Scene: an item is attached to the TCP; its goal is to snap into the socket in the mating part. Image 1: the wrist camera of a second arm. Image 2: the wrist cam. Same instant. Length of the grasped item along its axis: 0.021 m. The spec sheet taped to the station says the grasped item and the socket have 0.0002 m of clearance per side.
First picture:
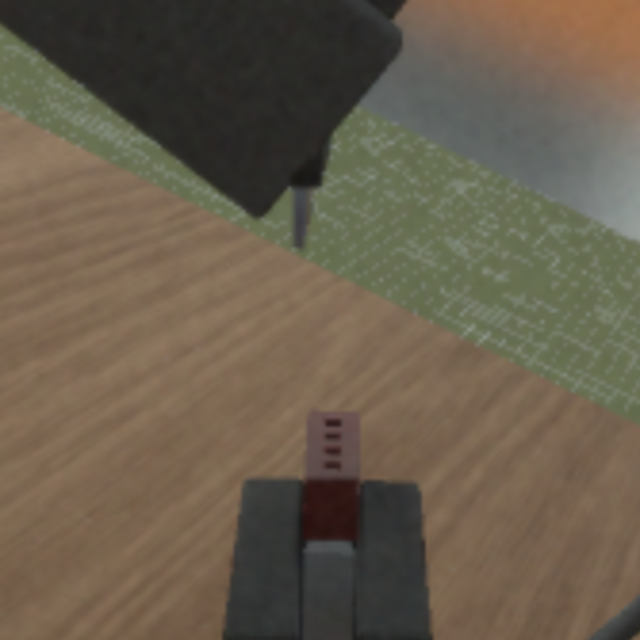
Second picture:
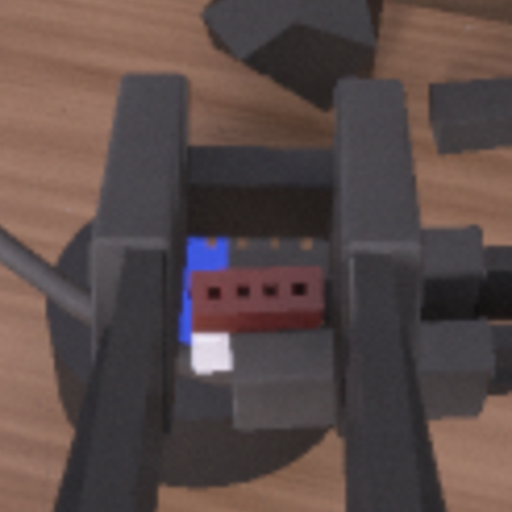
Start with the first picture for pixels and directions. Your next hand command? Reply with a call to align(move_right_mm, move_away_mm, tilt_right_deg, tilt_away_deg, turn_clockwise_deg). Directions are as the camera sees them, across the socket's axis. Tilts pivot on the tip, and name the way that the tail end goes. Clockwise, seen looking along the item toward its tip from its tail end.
align(3.6, -0.1, 0, 0, -3)
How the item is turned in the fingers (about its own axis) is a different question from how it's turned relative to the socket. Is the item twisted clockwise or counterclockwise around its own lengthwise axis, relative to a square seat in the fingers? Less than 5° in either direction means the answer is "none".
none
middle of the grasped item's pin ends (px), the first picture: [303, 229]
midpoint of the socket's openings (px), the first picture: [332, 443]
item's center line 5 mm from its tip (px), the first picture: [304, 182]
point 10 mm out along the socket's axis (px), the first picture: [335, 358]
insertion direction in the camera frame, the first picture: [-0.05, 0.89, 0.45]
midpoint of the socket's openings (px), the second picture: [256, 290]
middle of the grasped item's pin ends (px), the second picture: [258, 243]
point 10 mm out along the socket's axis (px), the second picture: [257, 260]
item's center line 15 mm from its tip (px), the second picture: [260, 190]
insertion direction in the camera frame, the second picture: [-0.08, 0.46, 0.88]
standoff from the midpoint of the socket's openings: 24.3 mm
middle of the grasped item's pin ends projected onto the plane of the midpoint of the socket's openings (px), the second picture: [256, 317]
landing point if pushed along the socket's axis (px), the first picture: [300, 441]
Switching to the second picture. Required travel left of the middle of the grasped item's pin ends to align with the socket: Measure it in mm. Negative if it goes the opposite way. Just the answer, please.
0.1
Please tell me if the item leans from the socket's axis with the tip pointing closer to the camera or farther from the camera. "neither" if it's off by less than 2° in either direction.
neither
